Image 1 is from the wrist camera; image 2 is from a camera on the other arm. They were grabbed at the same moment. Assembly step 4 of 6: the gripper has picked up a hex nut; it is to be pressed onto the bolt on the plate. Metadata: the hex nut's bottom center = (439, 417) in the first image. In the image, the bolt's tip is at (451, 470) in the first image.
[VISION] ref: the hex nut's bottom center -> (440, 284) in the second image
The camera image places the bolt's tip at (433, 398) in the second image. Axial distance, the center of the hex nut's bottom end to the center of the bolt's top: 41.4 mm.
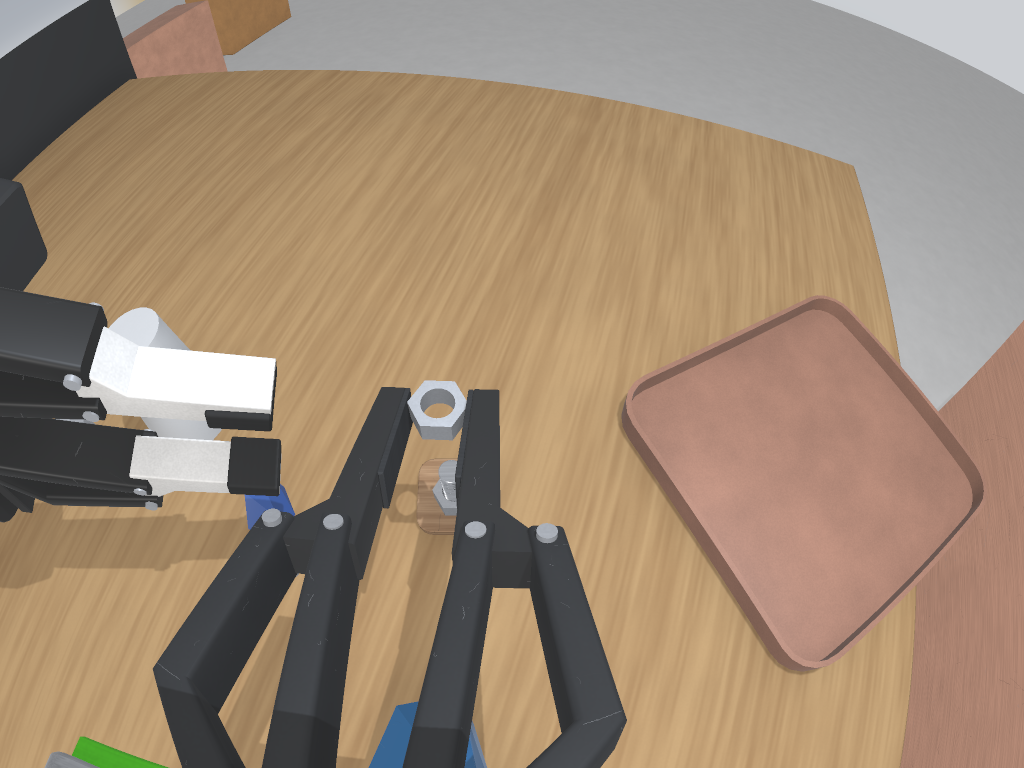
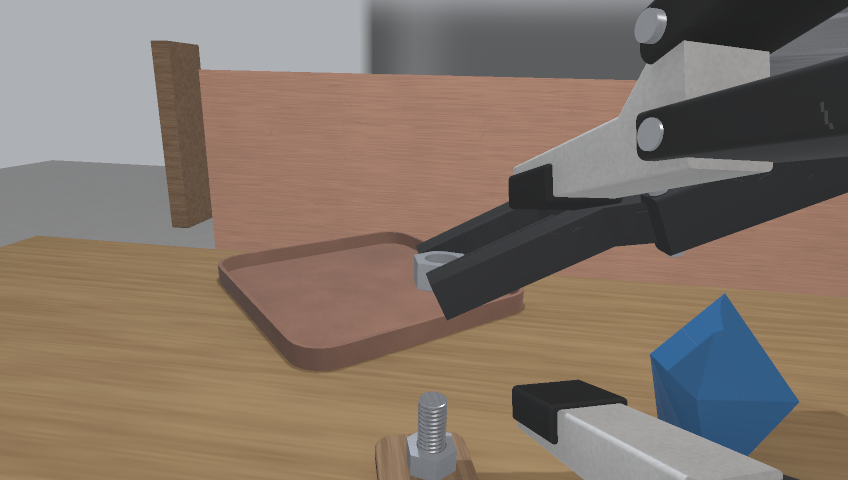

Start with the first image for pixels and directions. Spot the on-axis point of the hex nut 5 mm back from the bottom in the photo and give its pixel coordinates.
(438, 409)

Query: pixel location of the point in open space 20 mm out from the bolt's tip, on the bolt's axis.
(445, 446)

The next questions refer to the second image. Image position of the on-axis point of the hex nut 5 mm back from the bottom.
(441, 269)

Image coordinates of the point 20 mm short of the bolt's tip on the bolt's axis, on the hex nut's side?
(434, 345)

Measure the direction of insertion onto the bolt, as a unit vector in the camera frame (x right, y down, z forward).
[-0.03, 0.96, 0.29]

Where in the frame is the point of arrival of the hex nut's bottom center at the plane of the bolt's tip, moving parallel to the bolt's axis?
(436, 398)

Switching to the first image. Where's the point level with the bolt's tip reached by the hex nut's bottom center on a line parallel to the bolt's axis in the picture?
(451, 473)

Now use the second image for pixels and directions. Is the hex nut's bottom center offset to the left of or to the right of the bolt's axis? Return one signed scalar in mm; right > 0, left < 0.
1.1

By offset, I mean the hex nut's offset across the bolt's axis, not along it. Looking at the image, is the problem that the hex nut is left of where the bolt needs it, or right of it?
It's right of it.

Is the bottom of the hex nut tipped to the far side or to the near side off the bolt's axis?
near side
